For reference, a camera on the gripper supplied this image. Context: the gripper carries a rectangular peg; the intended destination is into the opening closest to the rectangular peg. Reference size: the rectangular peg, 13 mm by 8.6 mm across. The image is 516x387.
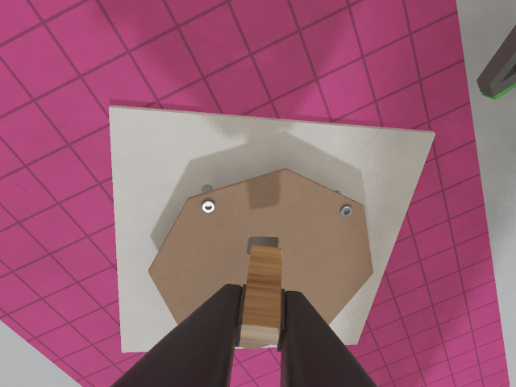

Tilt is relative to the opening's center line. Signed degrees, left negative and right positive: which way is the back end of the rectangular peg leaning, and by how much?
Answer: -12°
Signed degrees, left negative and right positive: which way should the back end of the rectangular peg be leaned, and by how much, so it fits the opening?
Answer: +12°
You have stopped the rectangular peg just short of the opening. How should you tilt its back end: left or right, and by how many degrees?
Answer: Right, 12°
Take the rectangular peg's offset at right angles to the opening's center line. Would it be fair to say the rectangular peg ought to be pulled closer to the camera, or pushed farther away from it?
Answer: pushed
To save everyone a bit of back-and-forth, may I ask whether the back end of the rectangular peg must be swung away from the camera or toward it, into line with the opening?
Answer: Away
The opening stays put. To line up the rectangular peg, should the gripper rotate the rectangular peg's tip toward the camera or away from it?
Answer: Rotate the tip 4° toward the camera.
